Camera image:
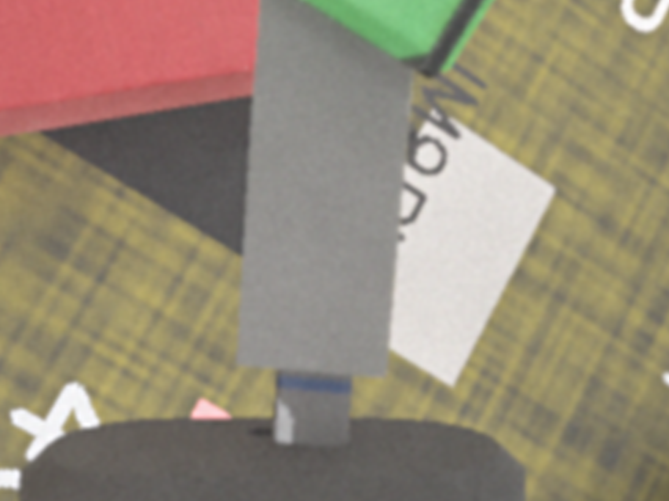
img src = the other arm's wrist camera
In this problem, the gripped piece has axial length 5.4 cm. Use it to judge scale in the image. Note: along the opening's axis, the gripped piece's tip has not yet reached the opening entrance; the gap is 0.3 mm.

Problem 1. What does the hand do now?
Swing the gripped piece's tail end 4° left, pivoting on its tip. Roll it 4° counterclockwise, as seen from its tail end. Move the gripped piece 1.3 mm left and 3.6 mm away from the camera. Then guide it straight in.

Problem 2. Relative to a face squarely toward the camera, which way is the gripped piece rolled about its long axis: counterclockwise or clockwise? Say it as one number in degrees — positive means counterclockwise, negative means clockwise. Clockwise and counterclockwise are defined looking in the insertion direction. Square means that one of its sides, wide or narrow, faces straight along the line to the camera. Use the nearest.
-4

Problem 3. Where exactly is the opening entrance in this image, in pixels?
[288, 431]

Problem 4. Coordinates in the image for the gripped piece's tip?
[309, 441]

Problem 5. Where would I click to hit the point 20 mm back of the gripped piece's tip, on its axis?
[336, 85]

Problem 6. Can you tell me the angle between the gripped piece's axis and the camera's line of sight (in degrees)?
75°

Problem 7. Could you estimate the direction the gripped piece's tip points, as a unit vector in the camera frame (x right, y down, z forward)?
[-0.07, 0.98, 0.20]

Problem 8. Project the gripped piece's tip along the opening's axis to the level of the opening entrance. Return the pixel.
[309, 446]

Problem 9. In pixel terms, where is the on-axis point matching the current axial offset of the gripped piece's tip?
[288, 427]
